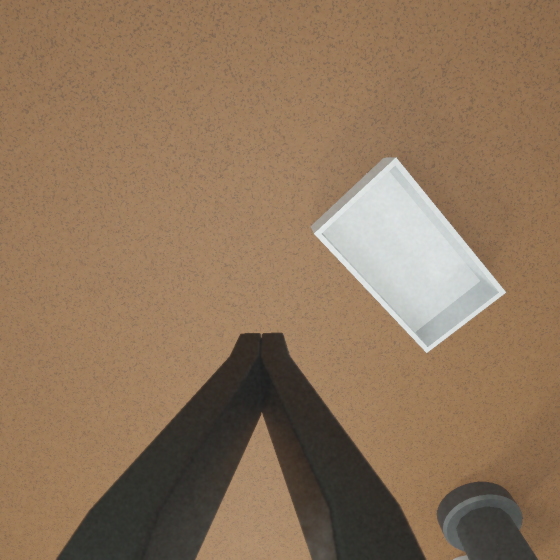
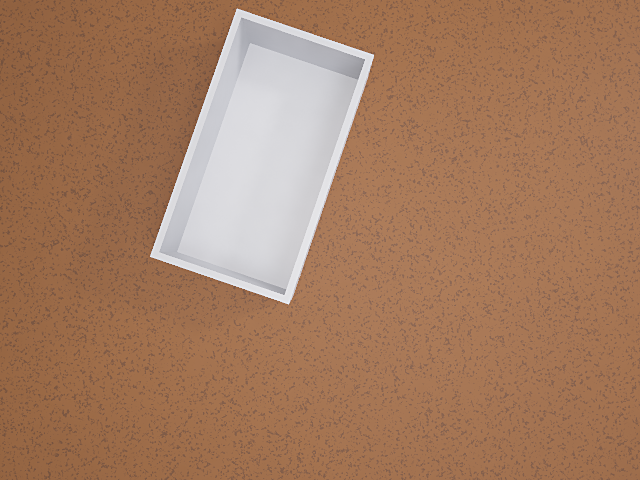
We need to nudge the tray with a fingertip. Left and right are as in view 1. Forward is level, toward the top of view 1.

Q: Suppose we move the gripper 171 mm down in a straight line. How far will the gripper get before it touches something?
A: All the way
